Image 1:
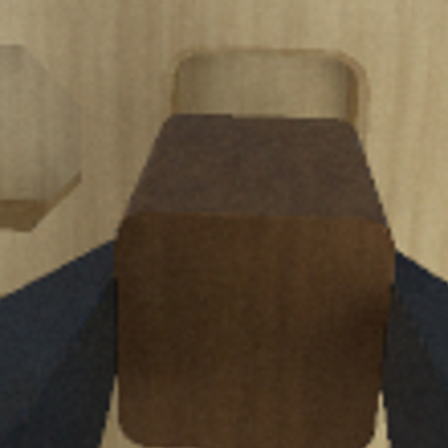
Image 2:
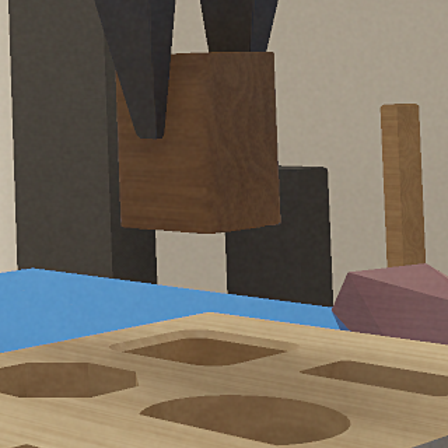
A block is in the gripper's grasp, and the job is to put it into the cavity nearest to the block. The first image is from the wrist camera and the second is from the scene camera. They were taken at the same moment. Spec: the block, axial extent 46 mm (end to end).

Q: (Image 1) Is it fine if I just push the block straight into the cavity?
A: Yes. It's lined up and straight, so push it straight in.

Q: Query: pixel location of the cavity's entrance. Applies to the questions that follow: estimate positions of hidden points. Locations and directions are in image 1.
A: x=263, y=149

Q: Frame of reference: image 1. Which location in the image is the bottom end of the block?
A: x=256, y=211

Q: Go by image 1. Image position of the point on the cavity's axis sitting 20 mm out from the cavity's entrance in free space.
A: x=262, y=180

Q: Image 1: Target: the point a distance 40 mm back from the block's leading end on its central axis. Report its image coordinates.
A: x=251, y=319

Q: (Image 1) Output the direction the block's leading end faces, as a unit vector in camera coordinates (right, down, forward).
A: [0.07, -0.29, 0.95]

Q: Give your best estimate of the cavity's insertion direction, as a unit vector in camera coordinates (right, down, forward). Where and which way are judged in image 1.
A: [0.07, -0.29, 0.96]

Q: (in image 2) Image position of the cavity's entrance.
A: x=203, y=346

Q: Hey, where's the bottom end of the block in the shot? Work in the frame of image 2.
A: x=200, y=225

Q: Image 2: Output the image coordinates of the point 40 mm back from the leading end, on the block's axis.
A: x=194, y=76

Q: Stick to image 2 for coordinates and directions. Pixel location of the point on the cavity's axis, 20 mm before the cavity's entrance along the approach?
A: x=200, y=272

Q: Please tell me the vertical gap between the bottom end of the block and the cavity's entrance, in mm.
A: 33 mm

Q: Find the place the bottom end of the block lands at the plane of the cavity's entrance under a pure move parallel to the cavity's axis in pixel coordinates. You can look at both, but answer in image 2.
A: x=204, y=347

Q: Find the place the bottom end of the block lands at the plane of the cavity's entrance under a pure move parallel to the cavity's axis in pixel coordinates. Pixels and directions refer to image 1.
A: x=258, y=154
